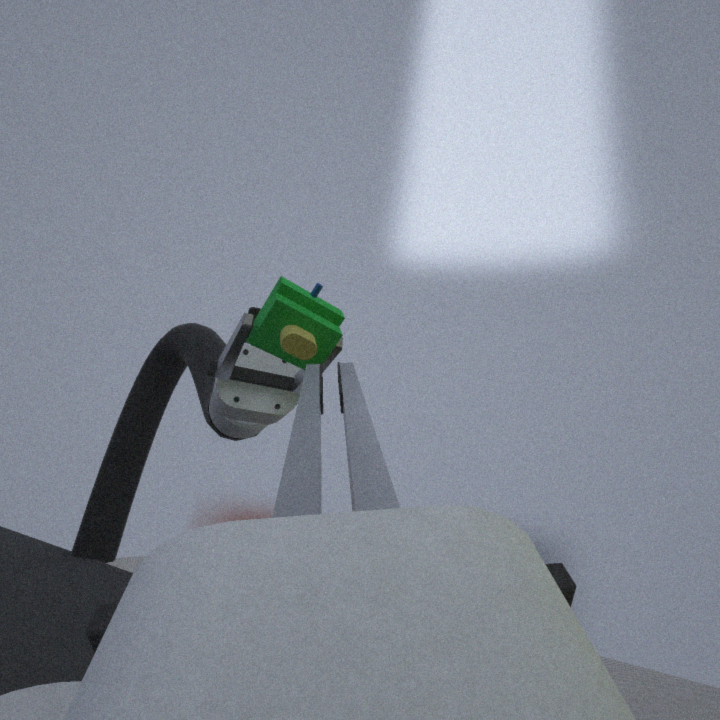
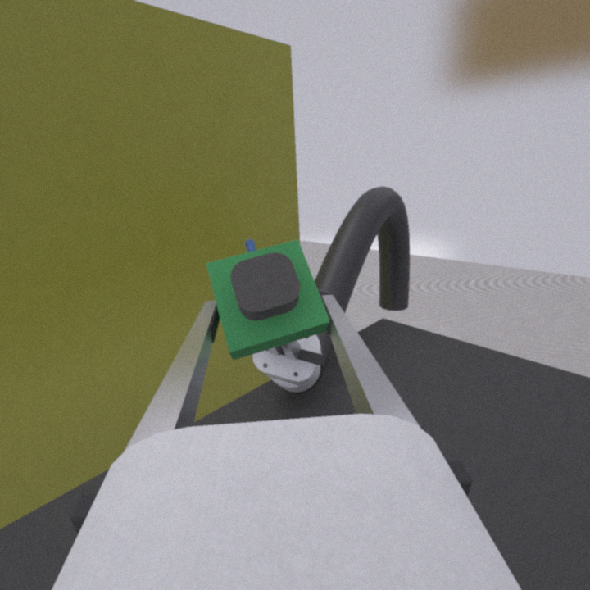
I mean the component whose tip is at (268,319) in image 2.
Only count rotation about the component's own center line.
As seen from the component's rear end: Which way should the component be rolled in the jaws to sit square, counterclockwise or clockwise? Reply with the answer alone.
Clockwise
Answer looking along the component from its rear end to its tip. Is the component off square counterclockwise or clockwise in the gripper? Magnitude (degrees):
Counterclockwise, 14°
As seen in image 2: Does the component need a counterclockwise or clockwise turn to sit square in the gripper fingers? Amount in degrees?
Clockwise, 14°
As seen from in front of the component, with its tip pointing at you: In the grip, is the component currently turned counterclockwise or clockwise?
Clockwise
